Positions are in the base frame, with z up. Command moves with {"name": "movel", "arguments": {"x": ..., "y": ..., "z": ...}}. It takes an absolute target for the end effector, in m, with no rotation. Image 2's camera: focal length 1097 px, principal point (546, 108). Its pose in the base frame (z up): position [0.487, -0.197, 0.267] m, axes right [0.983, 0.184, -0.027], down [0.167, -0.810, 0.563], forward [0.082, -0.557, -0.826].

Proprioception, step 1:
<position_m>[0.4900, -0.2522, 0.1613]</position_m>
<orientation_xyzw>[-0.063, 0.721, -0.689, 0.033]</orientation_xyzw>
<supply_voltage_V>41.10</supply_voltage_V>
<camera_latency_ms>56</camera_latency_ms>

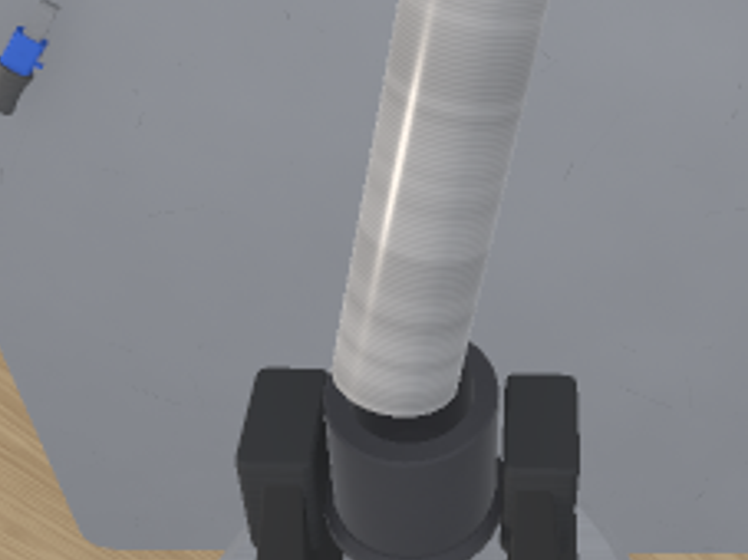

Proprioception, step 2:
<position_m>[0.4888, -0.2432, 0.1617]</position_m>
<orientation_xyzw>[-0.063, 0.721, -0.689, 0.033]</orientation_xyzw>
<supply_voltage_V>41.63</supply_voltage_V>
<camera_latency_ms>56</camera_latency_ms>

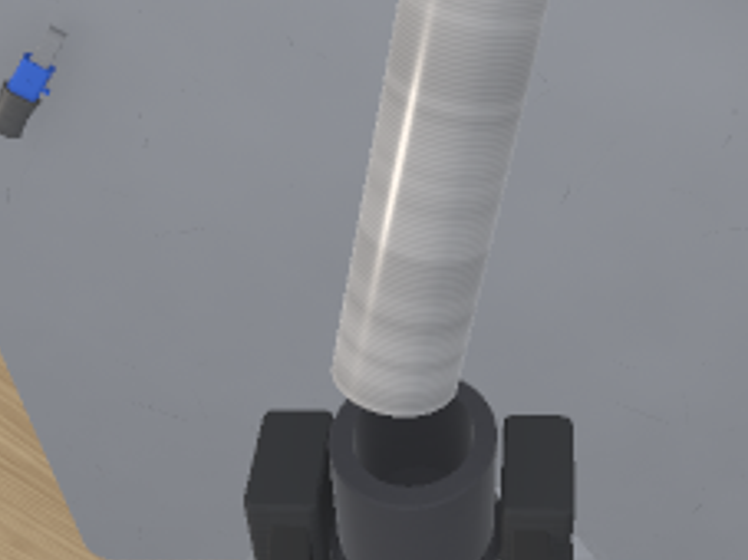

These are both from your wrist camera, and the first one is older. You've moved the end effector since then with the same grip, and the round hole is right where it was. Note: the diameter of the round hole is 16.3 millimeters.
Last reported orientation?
[-0.063, 0.721, -0.689, 0.033]
